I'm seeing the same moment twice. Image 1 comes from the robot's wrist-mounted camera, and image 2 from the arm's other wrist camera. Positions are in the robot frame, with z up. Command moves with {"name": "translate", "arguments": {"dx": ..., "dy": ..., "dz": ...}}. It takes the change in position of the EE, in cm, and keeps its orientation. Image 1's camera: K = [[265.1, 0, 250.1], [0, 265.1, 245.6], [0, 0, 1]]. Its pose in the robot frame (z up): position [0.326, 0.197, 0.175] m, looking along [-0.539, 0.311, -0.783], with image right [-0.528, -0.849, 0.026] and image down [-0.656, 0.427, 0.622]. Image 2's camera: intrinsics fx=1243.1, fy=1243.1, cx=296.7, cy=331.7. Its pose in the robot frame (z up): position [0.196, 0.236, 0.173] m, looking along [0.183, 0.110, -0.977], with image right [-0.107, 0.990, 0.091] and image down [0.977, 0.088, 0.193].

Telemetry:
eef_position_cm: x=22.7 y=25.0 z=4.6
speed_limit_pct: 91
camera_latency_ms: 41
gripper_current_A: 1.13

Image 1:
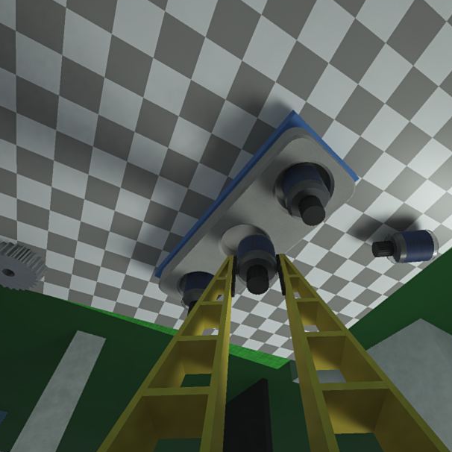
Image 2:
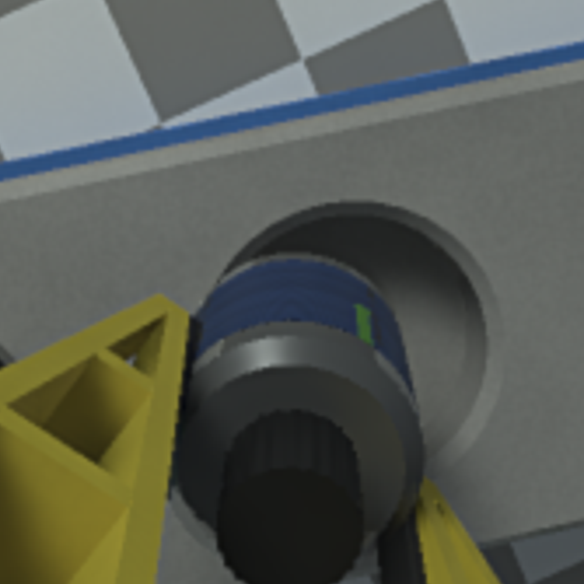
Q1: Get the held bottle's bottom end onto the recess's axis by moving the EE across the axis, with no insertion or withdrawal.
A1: {"name": "translate", "arguments": {"dx": 0.1, "dy": 0.8, "dz": 0.0}}

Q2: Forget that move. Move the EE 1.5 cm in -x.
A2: {"name": "translate", "arguments": {"dx": -1.5, "dy": 0.0, "dz": 0.0}}

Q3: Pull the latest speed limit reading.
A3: 91%
